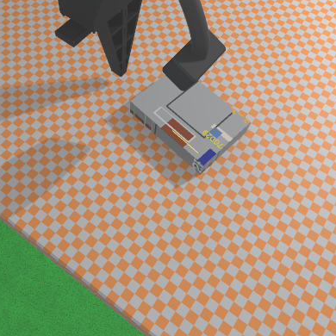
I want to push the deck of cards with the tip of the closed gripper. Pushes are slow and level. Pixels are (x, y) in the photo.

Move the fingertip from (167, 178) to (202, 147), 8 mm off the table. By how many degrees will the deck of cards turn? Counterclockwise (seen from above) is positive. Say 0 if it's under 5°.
21
